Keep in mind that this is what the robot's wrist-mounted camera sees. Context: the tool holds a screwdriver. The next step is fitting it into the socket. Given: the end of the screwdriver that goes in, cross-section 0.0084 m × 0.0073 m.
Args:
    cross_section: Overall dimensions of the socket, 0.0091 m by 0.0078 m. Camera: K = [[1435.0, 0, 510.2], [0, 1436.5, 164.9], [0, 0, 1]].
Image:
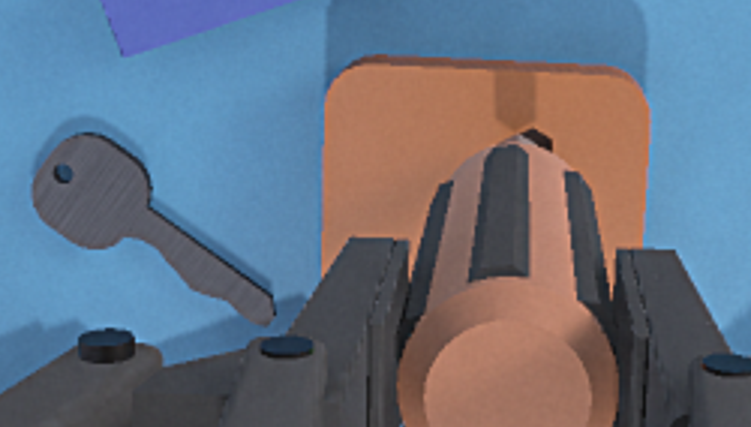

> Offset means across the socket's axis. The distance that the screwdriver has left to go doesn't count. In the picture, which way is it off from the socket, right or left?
left
